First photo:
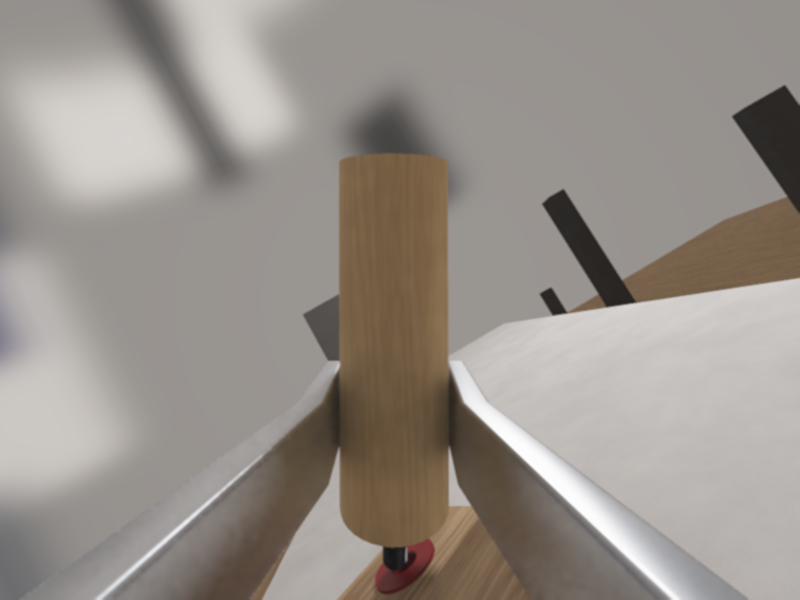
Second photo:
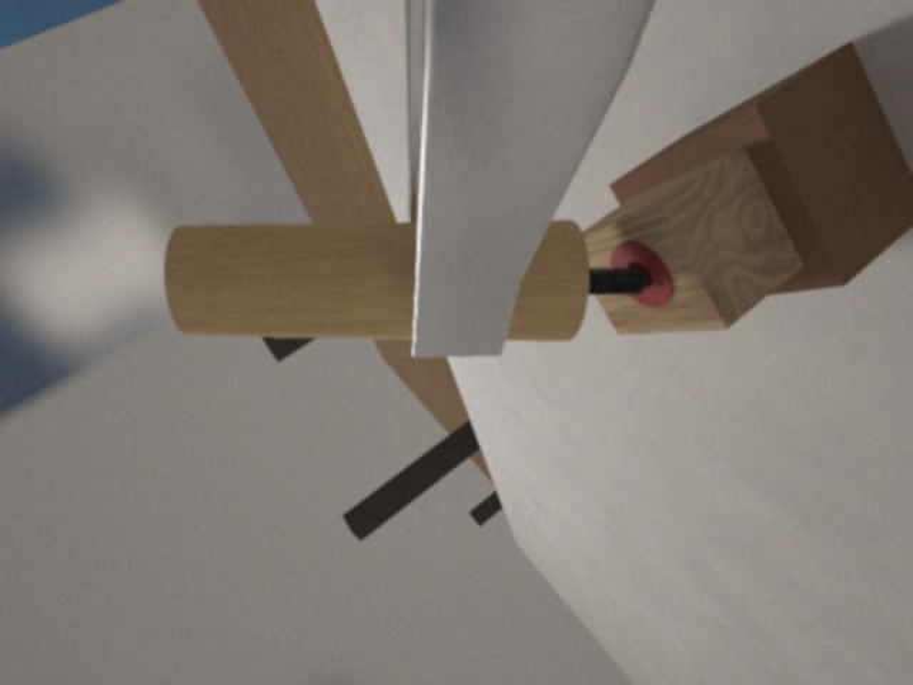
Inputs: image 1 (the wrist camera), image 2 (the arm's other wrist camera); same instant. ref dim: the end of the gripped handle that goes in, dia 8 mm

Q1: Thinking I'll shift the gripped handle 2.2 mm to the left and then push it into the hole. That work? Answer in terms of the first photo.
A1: Not yet. That move goes the wrong way. Tilt the gripped handle's back end 22° to the left and 27° away from the viewer, pivoting on its tip. Move the gripped handle 2.2 mm to the right. Then push it straight in.
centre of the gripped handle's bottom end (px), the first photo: (394, 560)
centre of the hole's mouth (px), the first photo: (403, 562)
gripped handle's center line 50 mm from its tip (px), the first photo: (394, 418)
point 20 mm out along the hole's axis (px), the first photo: (373, 505)
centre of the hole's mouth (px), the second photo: (638, 275)
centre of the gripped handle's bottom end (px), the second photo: (639, 281)
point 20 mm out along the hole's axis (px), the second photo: (588, 312)
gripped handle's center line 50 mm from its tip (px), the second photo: (466, 281)
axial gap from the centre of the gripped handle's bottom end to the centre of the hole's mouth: 2.1 mm
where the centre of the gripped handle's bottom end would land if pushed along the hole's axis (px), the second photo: (645, 277)
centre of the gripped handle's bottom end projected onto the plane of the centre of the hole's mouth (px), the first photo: (398, 566)
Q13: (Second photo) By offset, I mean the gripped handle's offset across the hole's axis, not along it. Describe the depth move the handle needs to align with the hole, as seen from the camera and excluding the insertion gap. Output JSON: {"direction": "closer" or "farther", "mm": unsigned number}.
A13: {"direction": "farther", "mm": 1.6}
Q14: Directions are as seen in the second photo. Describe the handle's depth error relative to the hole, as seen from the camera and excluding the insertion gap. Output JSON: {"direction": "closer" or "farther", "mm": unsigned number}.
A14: {"direction": "closer", "mm": 1.6}
